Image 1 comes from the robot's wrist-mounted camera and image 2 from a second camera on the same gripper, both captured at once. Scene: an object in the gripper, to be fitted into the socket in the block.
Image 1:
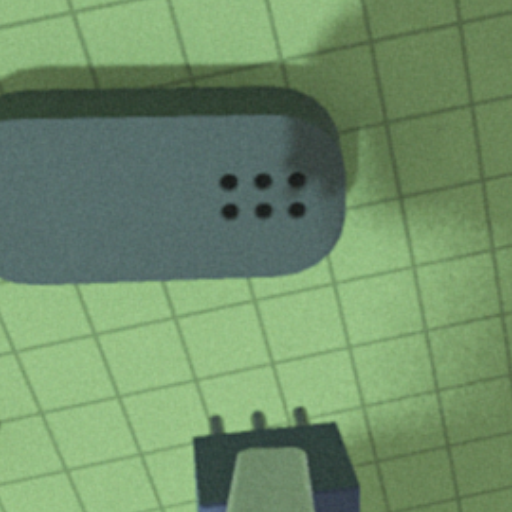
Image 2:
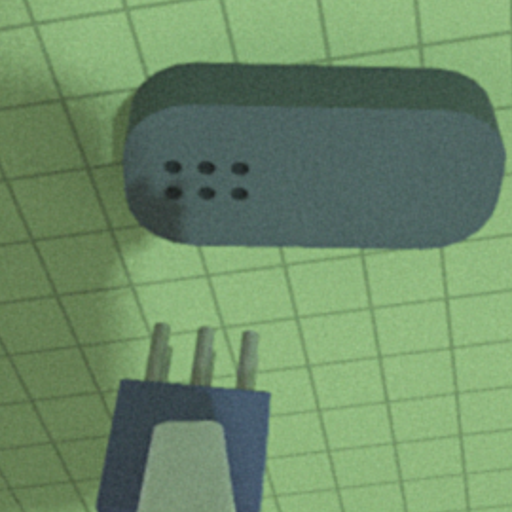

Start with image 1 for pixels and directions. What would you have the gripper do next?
Tilt the object's rear end 5° to the left and 12° further from the camera, pivoting on its tip. Move the object 1.9 mm to the right and 10.8 mm nearer to the camera. Then slide it straight in.
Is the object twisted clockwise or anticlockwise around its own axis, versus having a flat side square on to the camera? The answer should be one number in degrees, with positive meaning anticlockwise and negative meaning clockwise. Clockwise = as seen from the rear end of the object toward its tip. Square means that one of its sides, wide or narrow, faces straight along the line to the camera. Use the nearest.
-9
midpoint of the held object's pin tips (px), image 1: x=258, y=436
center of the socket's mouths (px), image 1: x=263, y=196
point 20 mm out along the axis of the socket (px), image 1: x=267, y=266
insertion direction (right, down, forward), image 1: [-0.12, -0.48, 0.87]
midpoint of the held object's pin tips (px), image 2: x=207, y=341
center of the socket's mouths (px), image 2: x=206, y=182
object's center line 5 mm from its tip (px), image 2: x=201, y=380
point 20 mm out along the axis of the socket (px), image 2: x=200, y=275
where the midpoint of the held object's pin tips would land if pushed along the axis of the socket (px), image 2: x=217, y=125
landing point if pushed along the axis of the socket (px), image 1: x=253, y=258
